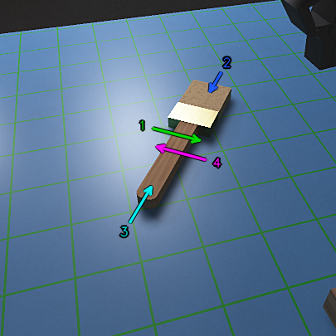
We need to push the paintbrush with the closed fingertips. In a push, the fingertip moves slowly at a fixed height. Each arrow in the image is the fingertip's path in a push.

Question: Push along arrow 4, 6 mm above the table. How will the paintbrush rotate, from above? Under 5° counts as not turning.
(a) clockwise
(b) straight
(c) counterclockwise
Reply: a
